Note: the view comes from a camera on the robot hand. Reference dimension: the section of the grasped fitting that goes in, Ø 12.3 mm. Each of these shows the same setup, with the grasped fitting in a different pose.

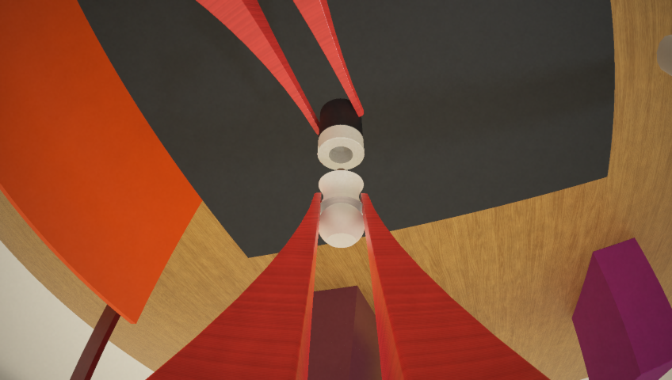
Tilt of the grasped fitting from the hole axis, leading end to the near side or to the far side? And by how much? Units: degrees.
0 deg
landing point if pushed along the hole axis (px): (340, 155)

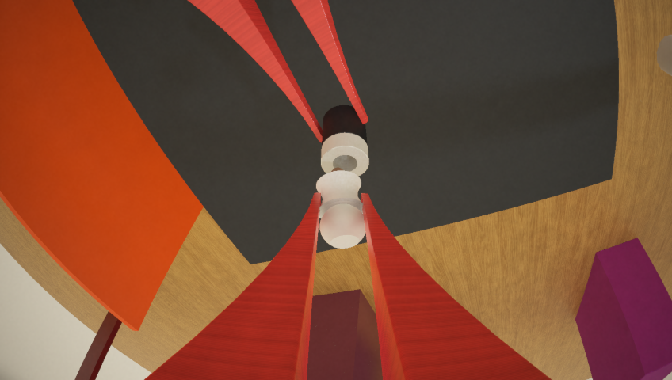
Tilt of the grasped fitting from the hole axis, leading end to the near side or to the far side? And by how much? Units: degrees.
3 deg to the near side
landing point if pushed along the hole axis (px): (337, 163)

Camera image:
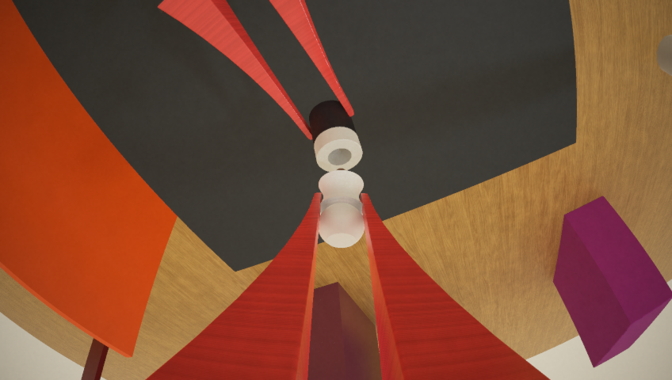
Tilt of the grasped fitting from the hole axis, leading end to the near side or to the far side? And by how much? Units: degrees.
2 deg to the far side
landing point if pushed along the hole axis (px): (337, 156)
